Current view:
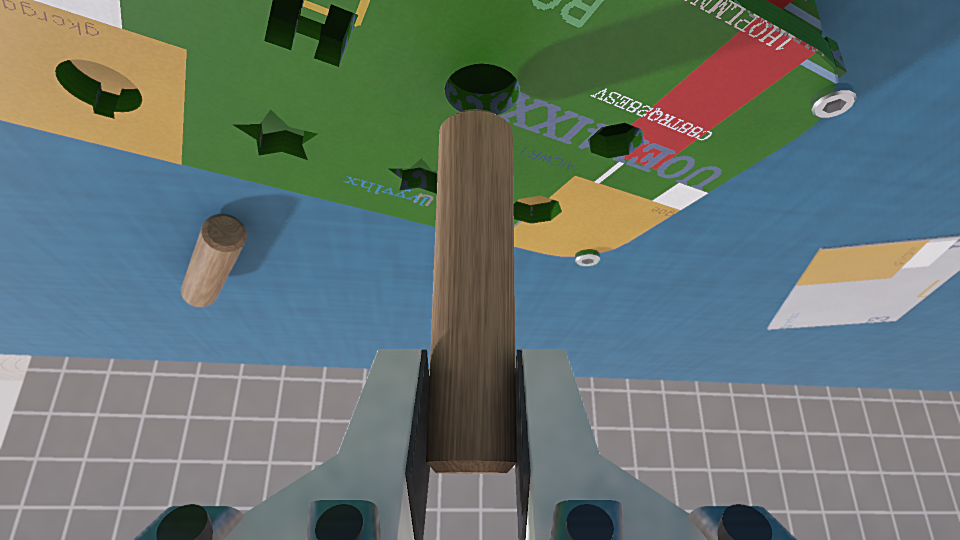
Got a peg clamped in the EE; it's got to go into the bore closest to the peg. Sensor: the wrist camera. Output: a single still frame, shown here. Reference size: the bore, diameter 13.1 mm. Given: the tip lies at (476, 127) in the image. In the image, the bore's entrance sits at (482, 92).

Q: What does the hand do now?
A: Tilt the peg's tail end 3.4° to the near side, pivoting on its tip. Move the peg 1.0 mm right and 1.9 mm to the near side. Then guide it straight in.
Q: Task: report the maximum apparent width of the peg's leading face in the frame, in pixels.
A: 57
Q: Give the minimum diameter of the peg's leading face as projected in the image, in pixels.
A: 34
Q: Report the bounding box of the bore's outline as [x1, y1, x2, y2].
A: [444, 63, 519, 116]
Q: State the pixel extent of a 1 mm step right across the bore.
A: 5.7
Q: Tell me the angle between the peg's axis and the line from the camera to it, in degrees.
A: 54.5
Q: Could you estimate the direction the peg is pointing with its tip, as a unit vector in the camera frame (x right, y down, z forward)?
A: [0.00, -0.94, 0.35]
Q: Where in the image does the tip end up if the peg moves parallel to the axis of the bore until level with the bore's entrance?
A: (476, 99)
